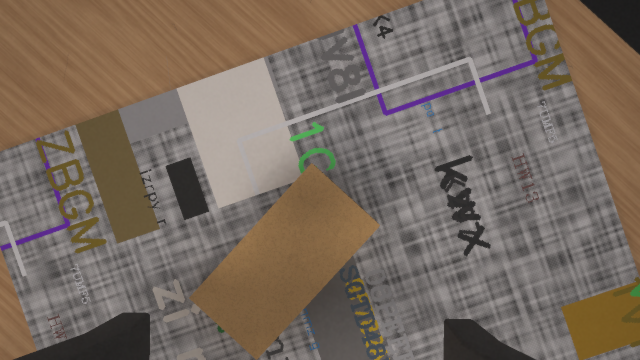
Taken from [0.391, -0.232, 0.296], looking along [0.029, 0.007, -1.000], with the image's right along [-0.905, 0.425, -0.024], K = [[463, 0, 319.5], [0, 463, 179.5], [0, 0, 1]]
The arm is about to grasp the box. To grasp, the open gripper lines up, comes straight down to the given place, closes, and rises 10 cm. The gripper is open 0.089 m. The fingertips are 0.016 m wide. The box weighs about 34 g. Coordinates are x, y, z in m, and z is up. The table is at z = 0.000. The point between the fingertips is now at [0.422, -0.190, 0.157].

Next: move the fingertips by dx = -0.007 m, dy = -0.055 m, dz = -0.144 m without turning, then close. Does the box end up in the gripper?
No

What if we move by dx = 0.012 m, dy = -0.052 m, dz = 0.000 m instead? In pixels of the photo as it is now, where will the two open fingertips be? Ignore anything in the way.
[42, 201] and [334, 205]

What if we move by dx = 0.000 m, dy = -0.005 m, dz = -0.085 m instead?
[213, 265] and [396, 268]
